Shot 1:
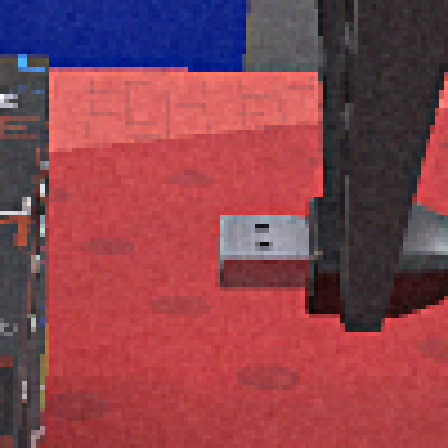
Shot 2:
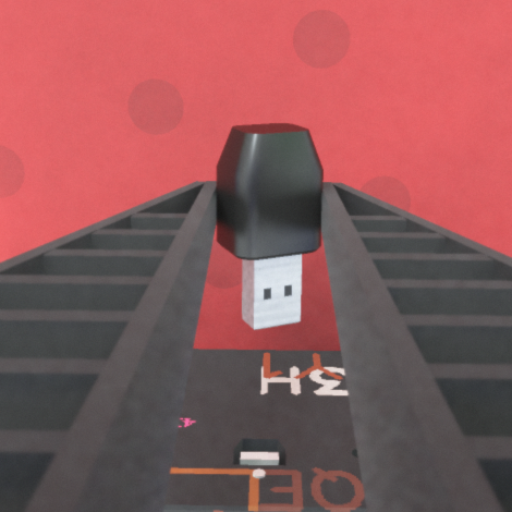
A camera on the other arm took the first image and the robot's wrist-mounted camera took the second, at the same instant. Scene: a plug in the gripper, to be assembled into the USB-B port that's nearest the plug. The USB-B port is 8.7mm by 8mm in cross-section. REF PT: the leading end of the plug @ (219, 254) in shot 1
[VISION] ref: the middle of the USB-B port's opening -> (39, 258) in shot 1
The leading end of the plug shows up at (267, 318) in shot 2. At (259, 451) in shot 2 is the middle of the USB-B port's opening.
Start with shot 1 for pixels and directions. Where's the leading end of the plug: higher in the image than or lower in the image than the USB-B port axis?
higher

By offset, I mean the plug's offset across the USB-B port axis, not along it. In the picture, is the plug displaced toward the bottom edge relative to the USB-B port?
No

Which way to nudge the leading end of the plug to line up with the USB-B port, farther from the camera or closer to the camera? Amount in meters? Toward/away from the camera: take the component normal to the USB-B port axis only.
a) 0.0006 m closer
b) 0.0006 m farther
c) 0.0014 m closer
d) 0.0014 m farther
d
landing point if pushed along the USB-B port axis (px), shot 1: (38, 252)
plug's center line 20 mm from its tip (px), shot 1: (367, 257)
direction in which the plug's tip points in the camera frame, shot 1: [-1.00, -0.02, 0.07]

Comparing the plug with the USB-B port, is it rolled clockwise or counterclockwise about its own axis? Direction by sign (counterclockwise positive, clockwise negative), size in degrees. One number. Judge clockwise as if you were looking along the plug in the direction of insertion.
25
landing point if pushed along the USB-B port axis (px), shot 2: (265, 455)

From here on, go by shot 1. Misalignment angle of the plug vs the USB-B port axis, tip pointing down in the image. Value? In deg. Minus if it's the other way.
0
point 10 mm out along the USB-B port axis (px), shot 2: (260, 397)
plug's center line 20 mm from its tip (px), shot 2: (269, 196)

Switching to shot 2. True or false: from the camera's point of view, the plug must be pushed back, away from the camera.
True

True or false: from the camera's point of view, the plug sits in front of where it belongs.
True

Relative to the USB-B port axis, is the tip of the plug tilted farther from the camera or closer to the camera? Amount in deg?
0 degrees
